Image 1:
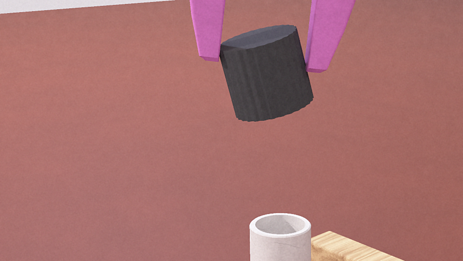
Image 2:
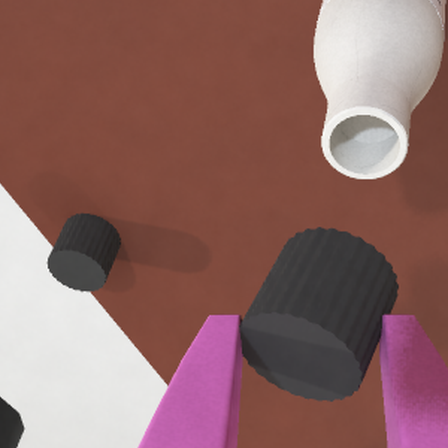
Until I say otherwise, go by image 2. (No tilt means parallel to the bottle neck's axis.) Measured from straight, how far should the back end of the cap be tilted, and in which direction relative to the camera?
2°, toward the camera
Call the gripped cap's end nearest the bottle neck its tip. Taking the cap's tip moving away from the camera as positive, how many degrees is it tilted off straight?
-2°
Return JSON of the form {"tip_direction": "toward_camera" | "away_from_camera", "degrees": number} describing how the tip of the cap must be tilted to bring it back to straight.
{"tip_direction": "away_from_camera", "degrees": 2}
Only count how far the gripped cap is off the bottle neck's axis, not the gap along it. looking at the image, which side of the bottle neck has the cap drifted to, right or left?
left
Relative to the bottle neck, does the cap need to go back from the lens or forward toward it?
Forward toward the lens, 2.0 mm.
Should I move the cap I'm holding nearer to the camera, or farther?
I should move it nearer.
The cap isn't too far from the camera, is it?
Yes, it is.
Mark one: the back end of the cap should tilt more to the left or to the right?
right
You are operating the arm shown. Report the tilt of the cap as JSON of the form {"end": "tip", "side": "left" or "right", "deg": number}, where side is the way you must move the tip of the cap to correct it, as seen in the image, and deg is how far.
{"end": "tip", "side": "left", "deg": 13}
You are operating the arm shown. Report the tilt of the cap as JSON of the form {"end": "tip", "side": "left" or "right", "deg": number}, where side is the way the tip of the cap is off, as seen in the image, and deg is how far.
{"end": "tip", "side": "right", "deg": 13}
